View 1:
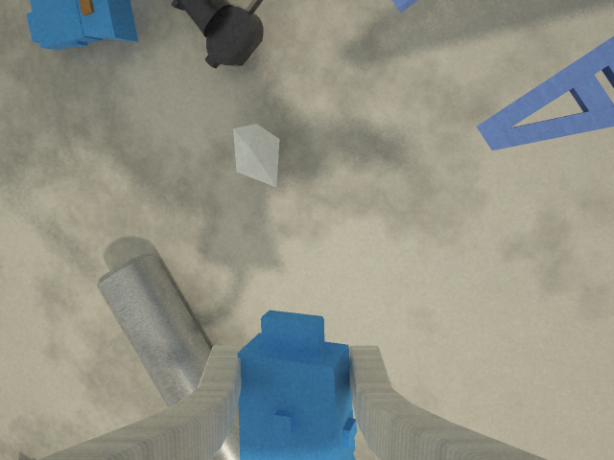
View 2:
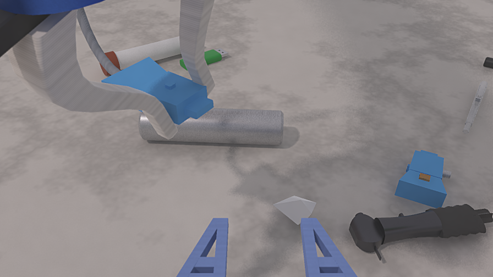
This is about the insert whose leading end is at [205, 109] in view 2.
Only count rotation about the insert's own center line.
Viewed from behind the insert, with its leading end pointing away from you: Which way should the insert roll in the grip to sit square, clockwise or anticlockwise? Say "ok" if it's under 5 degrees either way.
clockwise
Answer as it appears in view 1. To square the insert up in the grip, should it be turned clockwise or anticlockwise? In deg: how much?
anticlockwise, 21.7 degrees
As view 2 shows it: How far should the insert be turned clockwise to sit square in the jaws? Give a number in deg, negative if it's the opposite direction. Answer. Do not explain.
-21.7
